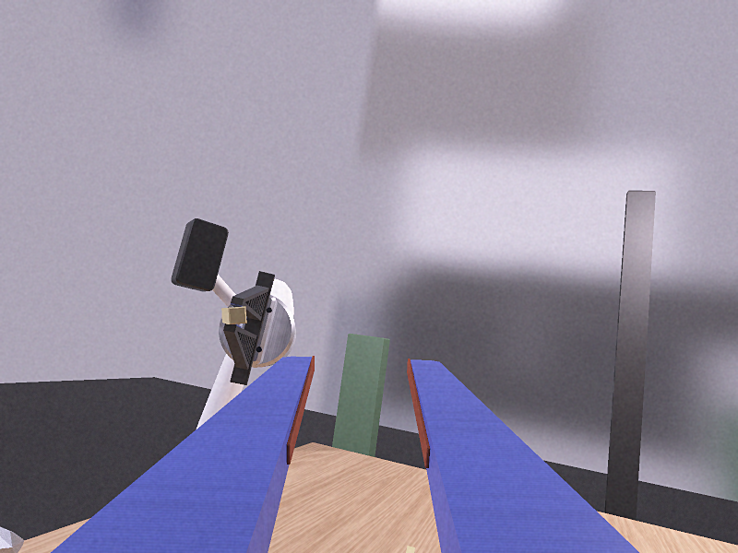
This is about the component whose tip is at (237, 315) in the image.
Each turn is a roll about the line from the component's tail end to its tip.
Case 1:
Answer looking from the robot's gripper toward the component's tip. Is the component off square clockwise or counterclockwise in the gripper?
Clockwise
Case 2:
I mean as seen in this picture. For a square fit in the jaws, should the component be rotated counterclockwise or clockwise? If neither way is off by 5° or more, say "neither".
Clockwise
